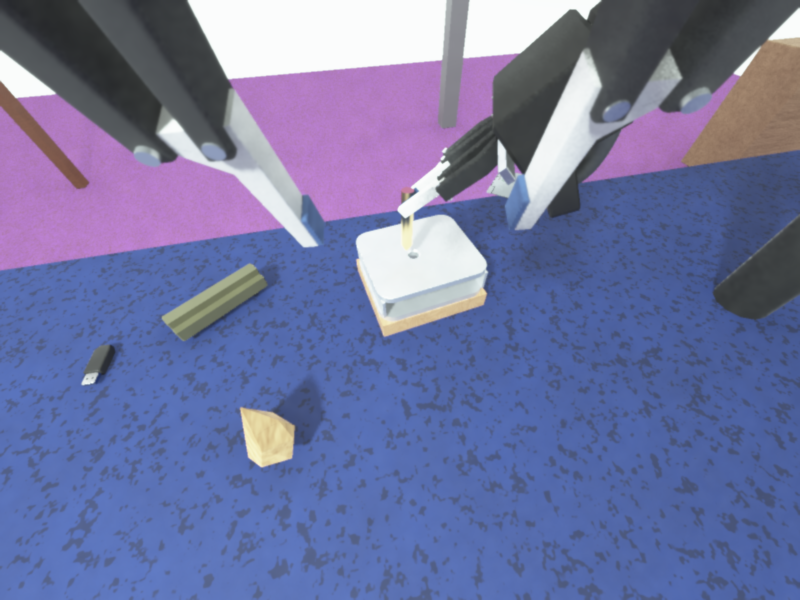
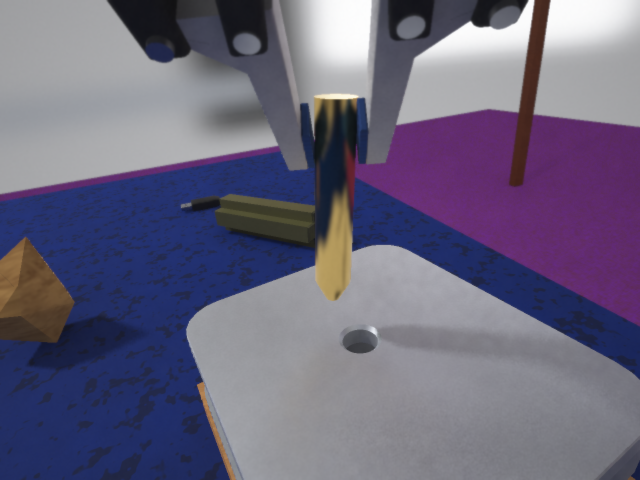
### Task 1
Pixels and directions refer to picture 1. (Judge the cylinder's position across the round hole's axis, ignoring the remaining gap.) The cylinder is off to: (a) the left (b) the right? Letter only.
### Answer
a
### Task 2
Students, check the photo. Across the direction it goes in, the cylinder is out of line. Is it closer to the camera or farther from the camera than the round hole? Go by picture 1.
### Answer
Closer
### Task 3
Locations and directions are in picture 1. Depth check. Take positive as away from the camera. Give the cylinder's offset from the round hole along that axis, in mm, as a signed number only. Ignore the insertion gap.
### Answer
-7
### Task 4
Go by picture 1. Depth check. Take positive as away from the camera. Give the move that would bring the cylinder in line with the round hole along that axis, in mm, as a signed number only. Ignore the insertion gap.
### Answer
+7
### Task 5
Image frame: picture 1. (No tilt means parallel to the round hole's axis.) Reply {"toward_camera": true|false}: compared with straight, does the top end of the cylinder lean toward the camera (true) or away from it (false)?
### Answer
{"toward_camera": false}
